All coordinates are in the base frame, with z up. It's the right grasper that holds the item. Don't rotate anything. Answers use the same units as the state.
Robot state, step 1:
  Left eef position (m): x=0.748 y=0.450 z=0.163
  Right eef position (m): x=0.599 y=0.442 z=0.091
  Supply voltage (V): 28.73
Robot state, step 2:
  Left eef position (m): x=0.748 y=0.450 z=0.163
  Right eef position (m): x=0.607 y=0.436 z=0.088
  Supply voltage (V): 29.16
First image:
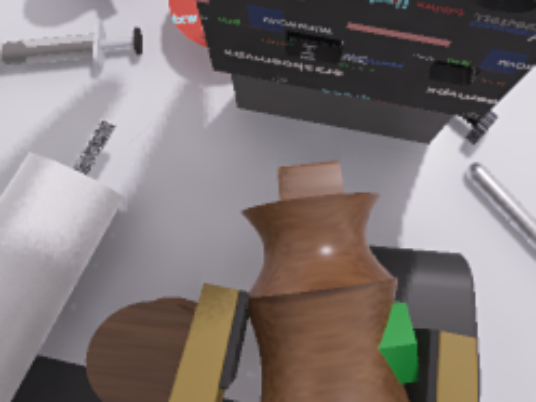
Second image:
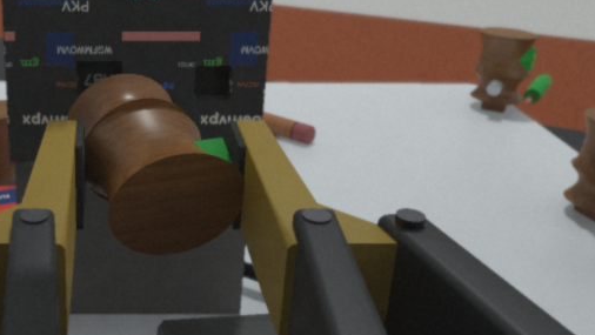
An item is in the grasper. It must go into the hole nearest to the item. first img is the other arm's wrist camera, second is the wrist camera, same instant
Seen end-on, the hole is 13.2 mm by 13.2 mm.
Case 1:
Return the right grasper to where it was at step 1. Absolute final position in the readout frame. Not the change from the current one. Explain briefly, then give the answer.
Now at x=0.607 y=0.436 z=0.088
Move by x=-0.008 y=0.006 z=0.003
x: 0.607 - 0.008 = 0.599
y: 0.436 + 0.006 = 0.442
z: 0.088 + 0.003 = 0.091
Answer: x=0.599 y=0.442 z=0.091
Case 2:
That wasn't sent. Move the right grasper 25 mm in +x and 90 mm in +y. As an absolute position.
x=0.632 y=0.526 z=0.088
